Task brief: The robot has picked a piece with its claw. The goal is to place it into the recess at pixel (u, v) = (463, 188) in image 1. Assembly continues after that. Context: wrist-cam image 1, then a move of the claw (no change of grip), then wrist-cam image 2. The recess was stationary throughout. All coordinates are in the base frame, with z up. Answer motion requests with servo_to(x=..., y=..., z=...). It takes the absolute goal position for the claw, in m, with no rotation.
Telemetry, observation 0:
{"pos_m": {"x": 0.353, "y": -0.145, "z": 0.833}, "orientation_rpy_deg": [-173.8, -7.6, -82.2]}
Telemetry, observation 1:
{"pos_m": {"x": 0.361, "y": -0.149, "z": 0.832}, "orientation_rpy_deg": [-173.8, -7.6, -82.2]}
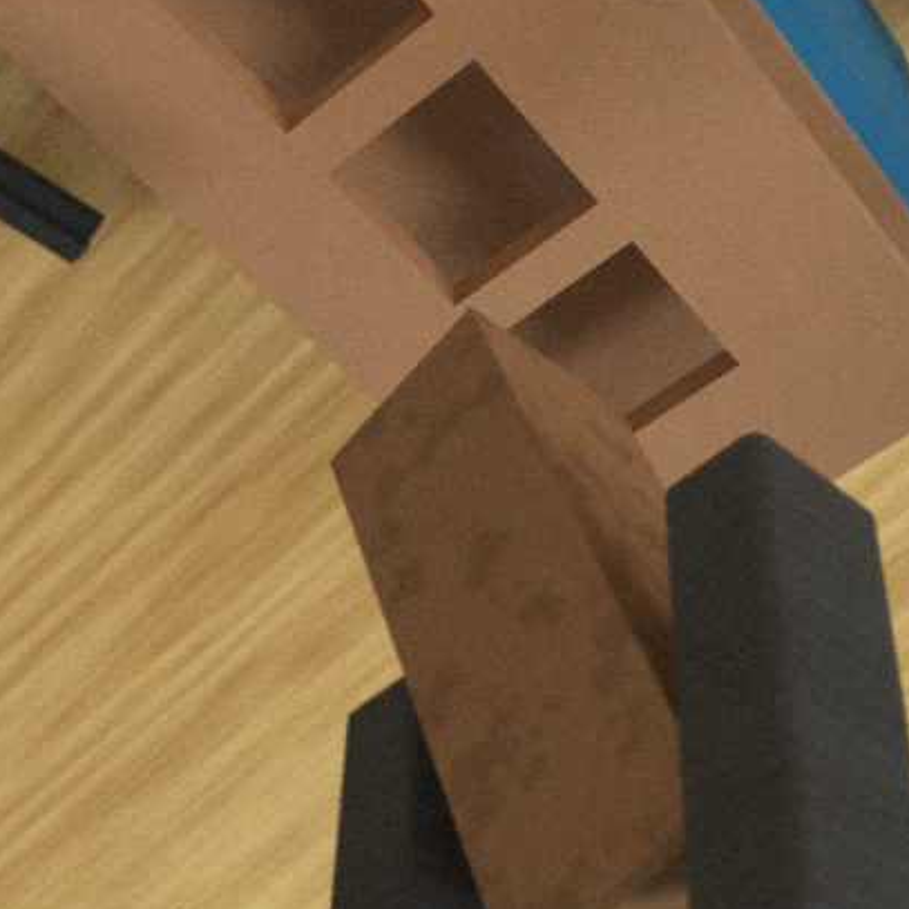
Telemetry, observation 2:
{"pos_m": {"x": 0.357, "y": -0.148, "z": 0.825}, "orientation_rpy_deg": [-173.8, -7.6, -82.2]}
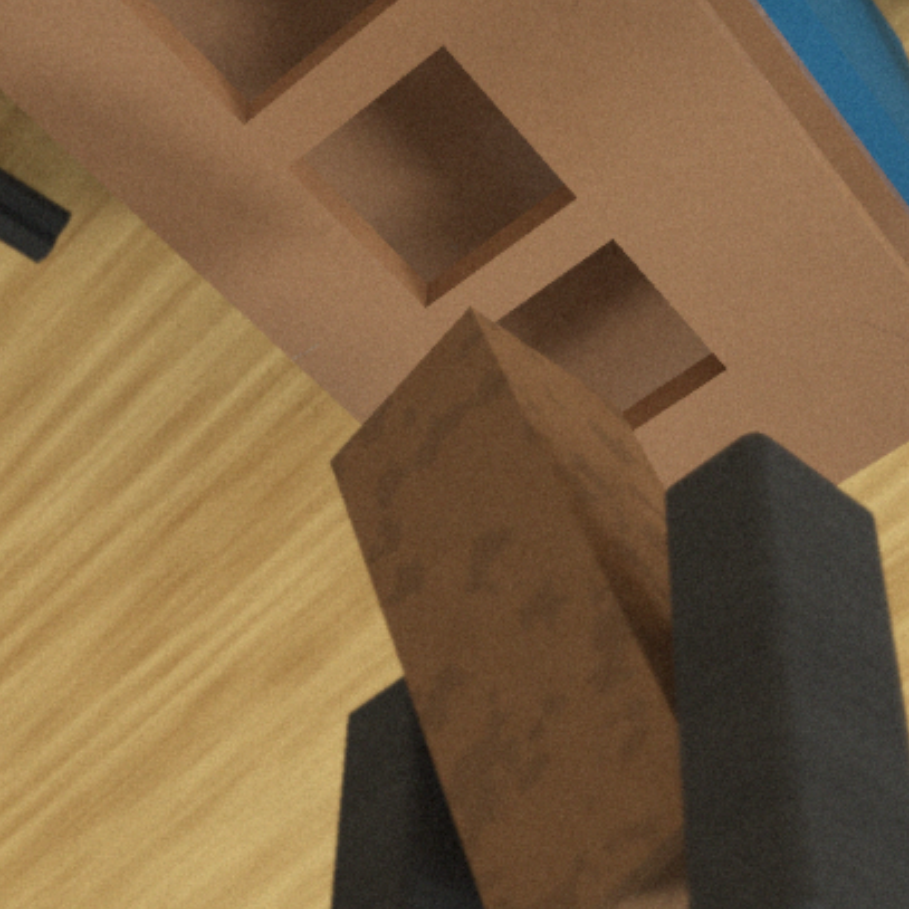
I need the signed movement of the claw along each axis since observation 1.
{"x": -0.004, "y": 0.001, "z": -0.007}
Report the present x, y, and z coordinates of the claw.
{"x": 0.357, "y": -0.148, "z": 0.825}
